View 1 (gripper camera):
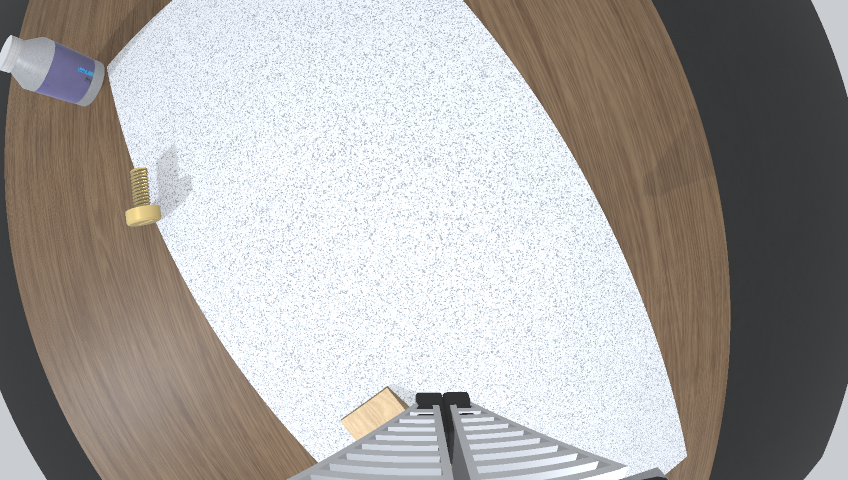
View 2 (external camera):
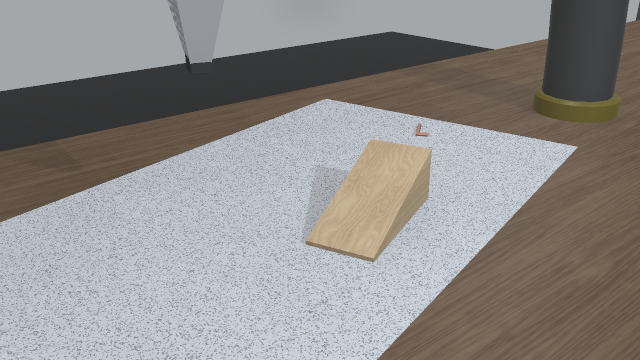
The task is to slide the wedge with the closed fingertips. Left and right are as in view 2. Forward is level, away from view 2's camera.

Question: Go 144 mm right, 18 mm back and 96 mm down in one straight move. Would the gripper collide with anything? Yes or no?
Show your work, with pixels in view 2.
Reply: Path of the gripper's tip: (199, 71) to (435, 226)
Height above the table: 115 mm to 18 mm
Nothing is in the way.
Answer: No
